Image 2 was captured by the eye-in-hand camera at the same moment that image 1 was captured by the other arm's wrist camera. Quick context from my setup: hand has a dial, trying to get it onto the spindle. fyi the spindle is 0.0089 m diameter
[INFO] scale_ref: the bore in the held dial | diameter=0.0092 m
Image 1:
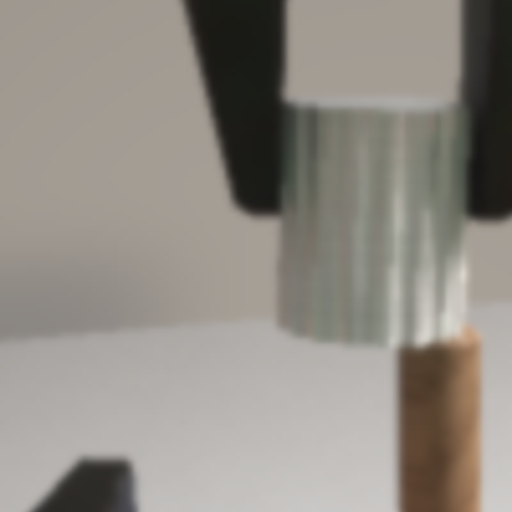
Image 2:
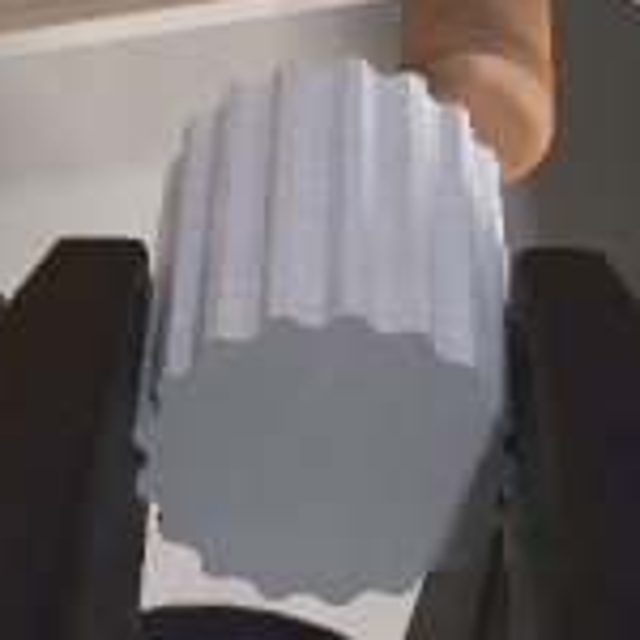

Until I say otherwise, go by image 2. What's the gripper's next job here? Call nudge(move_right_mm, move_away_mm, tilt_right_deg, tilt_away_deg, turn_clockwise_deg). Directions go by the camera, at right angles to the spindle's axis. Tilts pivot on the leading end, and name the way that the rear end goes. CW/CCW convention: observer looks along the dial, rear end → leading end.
nudge(7.5, -4.0, -3, -2, 0)

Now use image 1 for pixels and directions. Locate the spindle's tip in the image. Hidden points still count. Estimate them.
(438, 326)

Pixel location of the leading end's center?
(369, 325)

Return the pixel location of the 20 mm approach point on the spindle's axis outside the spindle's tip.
(437, 133)

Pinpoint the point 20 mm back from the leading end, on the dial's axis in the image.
(375, 125)

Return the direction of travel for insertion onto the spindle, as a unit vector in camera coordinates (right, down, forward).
[0.01, 0.95, 0.31]

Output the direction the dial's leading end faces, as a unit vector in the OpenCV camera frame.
[-0.03, 0.94, 0.33]

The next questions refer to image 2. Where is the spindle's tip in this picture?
(472, 135)

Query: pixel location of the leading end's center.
(332, 200)

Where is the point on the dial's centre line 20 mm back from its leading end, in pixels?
(327, 435)

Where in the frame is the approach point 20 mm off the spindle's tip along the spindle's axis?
(468, 354)

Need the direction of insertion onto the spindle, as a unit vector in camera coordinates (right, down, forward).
[0.02, -0.58, 0.82]

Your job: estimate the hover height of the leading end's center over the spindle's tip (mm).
1.2 mm

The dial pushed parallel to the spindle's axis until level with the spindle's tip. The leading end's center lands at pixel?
(334, 188)

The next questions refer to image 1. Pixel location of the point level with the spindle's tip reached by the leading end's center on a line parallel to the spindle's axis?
(369, 337)

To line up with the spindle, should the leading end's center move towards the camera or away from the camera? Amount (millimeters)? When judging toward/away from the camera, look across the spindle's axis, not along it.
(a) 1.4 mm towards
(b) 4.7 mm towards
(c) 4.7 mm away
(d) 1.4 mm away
c
